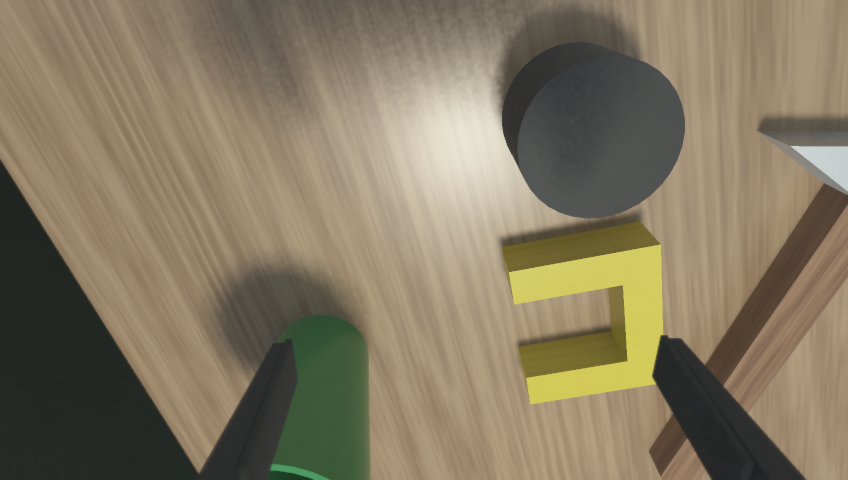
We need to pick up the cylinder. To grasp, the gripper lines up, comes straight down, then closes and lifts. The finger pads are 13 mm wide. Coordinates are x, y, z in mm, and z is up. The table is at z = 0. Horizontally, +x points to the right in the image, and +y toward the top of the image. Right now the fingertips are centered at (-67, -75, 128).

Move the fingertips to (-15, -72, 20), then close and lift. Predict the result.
A finger catches its edge, and pushes it aside.

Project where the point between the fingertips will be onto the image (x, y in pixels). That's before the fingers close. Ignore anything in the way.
(576, 194)

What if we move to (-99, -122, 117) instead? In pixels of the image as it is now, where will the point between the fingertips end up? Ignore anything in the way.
(363, 459)

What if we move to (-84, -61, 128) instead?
(405, 310)
